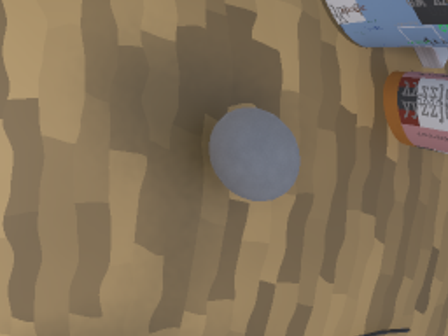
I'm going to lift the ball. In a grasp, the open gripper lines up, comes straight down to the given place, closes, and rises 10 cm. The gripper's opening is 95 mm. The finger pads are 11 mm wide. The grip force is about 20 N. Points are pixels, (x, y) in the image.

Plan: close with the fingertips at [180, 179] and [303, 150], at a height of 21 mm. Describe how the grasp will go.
It's held firmly, and lifts cleanly.
